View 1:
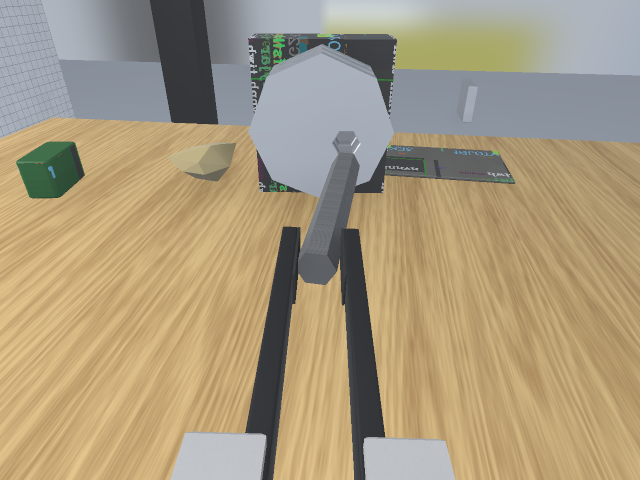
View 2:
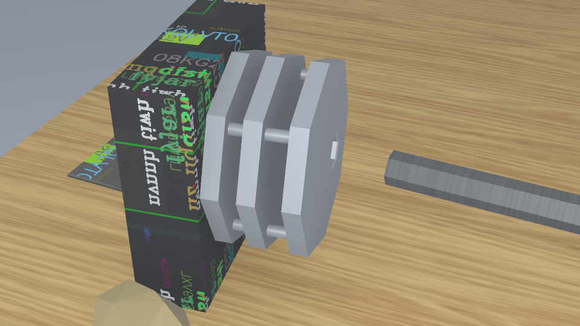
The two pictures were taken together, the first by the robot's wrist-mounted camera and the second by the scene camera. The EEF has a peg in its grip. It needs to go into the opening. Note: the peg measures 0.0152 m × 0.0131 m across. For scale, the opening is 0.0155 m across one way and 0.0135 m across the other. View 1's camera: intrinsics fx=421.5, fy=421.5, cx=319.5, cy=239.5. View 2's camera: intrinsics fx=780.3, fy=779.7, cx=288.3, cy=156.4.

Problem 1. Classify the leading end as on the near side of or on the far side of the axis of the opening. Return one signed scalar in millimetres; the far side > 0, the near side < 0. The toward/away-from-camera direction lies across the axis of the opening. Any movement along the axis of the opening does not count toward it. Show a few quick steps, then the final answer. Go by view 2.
View 2: leading end at (389, 167), opening at (334, 151)
View 1: leading end at (345, 164), opening at (346, 143)
Let g be the gap along the axis, d the offset away from view 2's camera, and s the offset downward in view 2
s ≈ 3.5 mm
In view 2 it looks 24.1 mm out along the axis: 0.98 g + 0.17 d = 24.1
In view 1 it looks -1.5 mm across the axis (right is positive): 0.75 d - 0.66 s = -1.5
Solving: g = 24.4 mm, d = 1.1 mm
Final answer: 1.1
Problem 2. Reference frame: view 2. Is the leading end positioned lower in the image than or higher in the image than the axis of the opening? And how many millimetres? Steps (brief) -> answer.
Leading end at (389, 167), opening at (334, 151)
Gap along the axis ≈ 24.3 mm
Pushed straight in, it lands at (333, 159)
Its miss has a component of 8.0 px toward the bottom of the picture
Scale that way ≈ 2.31 px/mm
Offset = 8.0 / 2.31 = 3.5 mm
Final answer: lower, 3.5 mm
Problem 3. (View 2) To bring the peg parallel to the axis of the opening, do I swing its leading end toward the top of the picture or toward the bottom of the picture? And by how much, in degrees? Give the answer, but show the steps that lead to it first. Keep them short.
Leading end at (389, 167)
50 mm back along its center line: (507, 196)
If it were straight, that would be at (510, 185)
The difference has a component of 11.8 px toward the bottom of the picture
At about 2.45 px/mm, that's 11.8 / 2.45 = 4.8 mm
Its back end leans asin(4.8 / 50) = 6° that way, so its leading end points toward the top of the picture
Final answer: down, 6°
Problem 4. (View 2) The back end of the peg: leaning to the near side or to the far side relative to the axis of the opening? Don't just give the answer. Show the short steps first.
If it were straight, the peg would be seen about 84° from end-on
It's seen about 78° from end-on
Its back end leans 84 - 78 = 6° to the near side, so its leading end points to the far side
Final answer: near side
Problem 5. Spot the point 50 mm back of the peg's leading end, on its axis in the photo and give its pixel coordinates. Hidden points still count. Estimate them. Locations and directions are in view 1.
(333, 207)
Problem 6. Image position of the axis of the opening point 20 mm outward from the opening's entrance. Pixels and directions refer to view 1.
(347, 155)
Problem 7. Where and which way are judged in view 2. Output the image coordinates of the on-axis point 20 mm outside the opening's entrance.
(380, 157)
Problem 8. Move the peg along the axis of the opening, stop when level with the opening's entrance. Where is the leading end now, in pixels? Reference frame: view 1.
(344, 149)
